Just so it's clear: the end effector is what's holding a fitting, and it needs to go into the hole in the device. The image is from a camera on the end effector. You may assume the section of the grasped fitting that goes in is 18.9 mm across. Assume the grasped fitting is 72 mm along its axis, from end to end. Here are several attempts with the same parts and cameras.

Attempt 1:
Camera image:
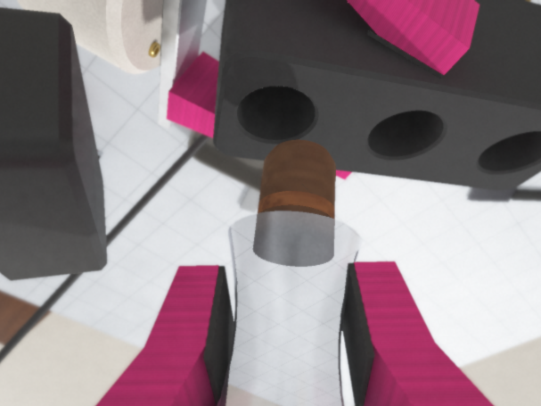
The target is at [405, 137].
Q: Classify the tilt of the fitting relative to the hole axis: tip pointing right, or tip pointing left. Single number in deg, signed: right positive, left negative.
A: +6
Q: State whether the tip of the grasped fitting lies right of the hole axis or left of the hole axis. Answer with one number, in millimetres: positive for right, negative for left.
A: -29

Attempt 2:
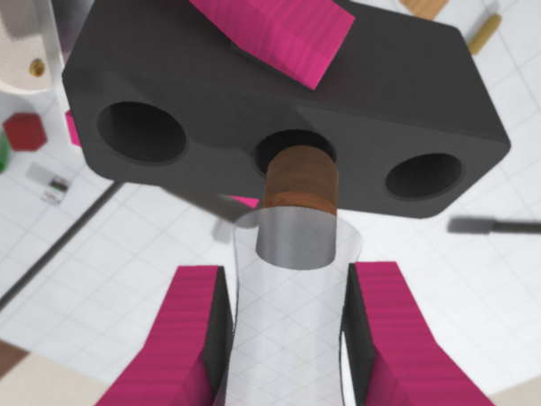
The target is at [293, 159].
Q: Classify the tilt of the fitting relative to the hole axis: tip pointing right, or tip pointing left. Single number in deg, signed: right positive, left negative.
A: +7
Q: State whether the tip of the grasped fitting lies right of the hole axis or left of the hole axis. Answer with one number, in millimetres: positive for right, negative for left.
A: +3

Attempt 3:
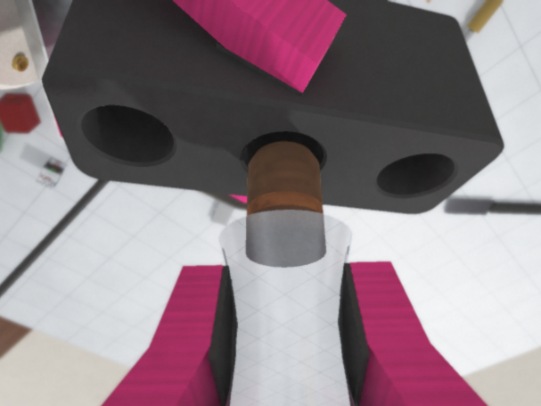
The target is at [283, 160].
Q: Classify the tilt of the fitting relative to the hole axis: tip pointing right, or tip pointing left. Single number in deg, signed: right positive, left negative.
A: 0
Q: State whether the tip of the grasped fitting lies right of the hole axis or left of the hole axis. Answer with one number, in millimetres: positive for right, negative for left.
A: 0

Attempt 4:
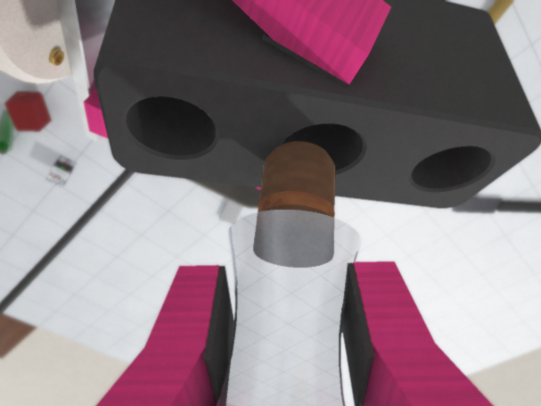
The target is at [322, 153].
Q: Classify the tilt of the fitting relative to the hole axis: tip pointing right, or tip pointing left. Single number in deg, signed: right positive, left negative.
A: +6
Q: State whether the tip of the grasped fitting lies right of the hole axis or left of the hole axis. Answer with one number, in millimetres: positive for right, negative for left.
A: -6

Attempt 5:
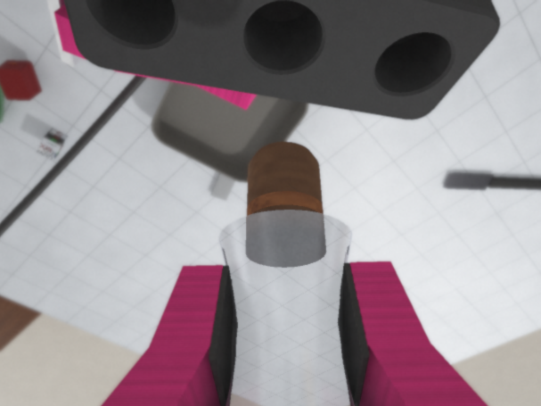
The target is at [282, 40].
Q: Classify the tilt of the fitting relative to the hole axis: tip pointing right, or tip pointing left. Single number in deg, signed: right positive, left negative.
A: 0
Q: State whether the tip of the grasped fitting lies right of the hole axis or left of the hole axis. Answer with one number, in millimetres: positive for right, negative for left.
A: -1

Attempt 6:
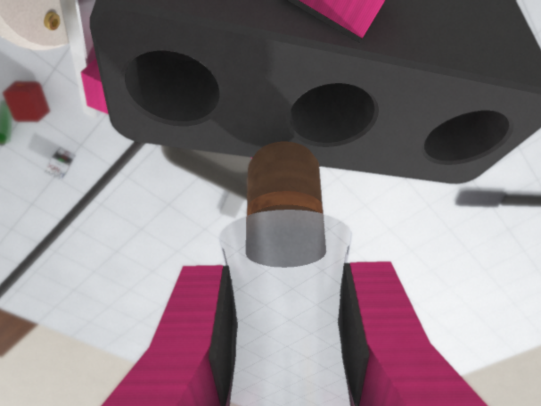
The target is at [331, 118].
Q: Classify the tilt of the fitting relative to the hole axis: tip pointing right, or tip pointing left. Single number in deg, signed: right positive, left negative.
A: 0
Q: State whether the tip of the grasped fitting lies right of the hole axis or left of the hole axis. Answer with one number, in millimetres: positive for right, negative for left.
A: -13

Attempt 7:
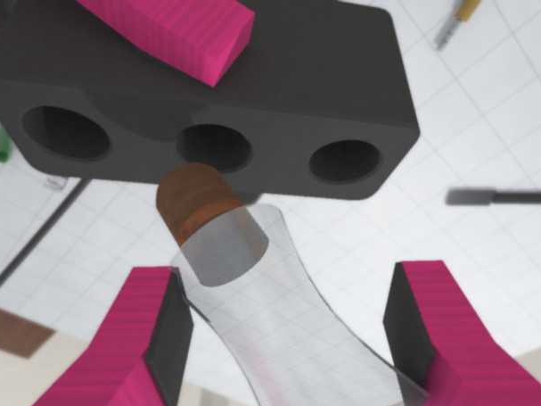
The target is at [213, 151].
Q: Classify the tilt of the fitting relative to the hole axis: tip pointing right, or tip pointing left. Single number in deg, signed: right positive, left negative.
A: -31
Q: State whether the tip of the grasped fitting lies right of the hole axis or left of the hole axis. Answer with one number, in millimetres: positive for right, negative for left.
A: -7

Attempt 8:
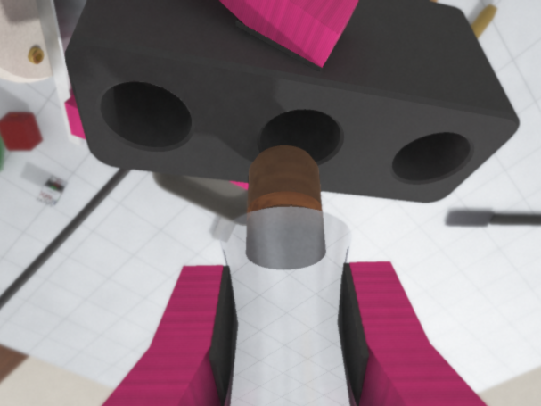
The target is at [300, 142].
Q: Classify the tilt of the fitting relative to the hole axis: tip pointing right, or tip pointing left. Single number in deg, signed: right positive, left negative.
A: +1
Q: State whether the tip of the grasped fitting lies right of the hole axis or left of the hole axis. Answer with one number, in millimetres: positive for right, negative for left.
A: -5
